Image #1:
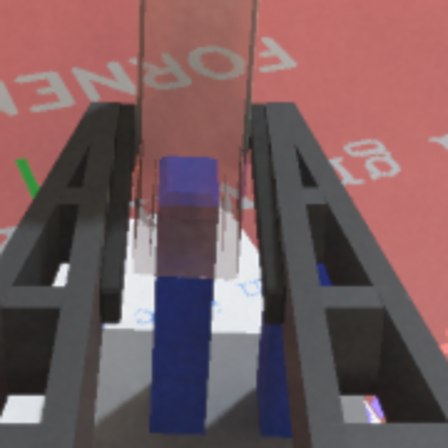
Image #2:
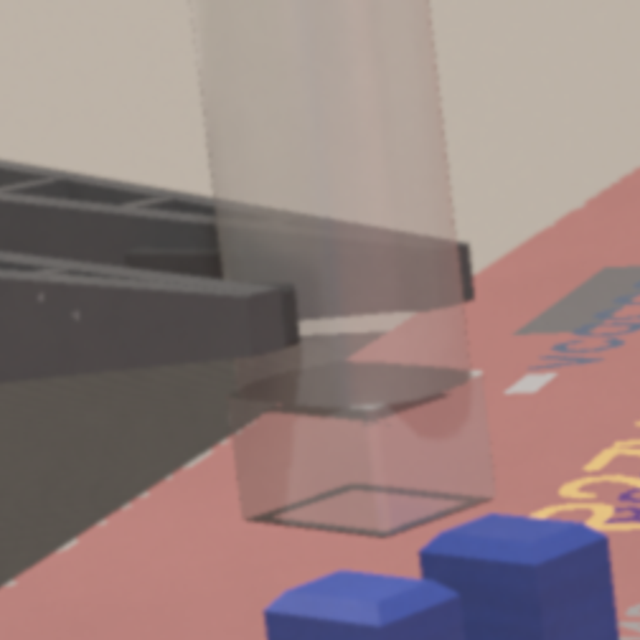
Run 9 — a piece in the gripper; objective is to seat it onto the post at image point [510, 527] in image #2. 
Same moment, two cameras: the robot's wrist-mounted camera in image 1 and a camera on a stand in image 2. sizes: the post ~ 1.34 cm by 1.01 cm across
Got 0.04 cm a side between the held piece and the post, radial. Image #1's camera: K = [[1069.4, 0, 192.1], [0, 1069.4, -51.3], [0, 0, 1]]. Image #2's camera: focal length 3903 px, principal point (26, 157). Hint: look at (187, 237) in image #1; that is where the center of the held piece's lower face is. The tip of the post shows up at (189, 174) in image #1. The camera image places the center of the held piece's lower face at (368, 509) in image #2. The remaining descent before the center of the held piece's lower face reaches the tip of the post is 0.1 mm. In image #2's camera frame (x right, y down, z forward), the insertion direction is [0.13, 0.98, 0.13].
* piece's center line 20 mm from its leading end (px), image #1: (192, 125)
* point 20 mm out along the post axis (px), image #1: (194, 69)
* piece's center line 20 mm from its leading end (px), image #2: (343, 295)
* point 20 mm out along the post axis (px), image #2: (485, 305)
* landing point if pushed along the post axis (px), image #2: (368, 511)
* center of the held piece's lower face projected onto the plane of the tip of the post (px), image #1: (187, 238)
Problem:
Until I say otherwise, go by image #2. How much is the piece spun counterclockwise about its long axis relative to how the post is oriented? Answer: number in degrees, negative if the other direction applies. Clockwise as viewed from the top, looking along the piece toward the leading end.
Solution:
-2
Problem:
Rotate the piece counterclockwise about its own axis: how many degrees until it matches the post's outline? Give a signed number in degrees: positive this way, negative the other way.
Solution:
2
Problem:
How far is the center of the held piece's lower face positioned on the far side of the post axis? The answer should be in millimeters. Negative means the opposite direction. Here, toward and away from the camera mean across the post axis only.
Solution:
11.7
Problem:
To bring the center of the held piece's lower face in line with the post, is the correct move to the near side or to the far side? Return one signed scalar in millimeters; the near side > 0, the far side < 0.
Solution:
11.7
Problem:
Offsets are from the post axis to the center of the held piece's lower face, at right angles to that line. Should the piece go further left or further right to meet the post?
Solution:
right
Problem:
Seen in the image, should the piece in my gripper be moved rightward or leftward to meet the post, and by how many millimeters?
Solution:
Rightward, 12.4 mm
